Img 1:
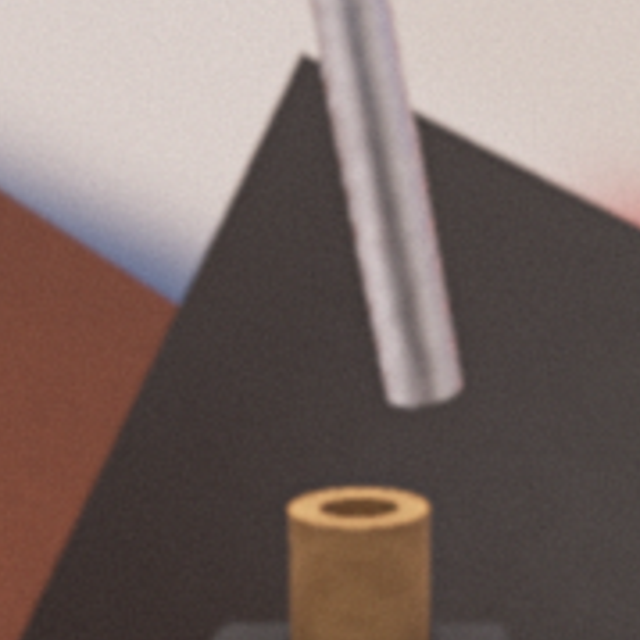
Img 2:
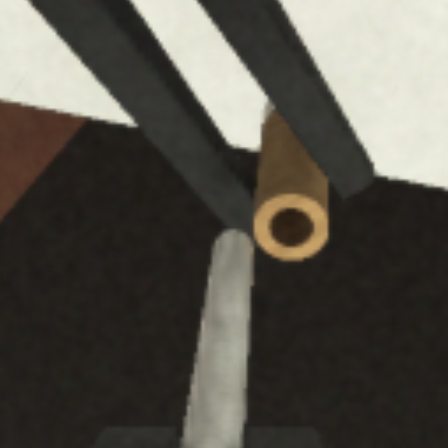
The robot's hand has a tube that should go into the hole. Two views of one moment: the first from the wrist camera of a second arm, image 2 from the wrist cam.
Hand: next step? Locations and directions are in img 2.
Tilt the tube's rear end 16.0° away from the viewer, pivoting on its leading end. Move the tube 8.1 mm to the right and 2.1 mm away from the viewer. Then guide it straight in.
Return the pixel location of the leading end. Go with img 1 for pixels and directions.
(424, 389)
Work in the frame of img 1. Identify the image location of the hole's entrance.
(359, 507)
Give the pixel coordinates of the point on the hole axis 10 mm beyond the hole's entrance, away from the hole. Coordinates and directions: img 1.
(358, 385)
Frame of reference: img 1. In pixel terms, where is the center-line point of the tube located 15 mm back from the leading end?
(388, 199)
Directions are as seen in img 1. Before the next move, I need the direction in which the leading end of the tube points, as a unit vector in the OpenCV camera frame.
[0.17, 0.92, 0.35]
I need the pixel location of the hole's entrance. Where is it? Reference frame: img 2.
(291, 227)
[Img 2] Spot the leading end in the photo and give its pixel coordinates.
(233, 249)
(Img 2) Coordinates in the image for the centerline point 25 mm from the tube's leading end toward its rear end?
(228, 300)
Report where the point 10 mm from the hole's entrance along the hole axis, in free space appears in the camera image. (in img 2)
(290, 262)
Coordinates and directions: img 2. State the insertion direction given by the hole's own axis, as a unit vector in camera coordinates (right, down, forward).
[0.05, -0.43, 0.90]
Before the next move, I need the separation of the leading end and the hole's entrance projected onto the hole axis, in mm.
10.9 mm
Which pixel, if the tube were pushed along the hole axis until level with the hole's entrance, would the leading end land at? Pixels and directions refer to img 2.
(237, 211)
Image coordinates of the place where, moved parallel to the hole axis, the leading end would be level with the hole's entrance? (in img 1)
(424, 530)
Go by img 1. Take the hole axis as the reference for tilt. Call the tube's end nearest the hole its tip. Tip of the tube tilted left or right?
Right
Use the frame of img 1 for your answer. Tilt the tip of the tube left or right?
Left
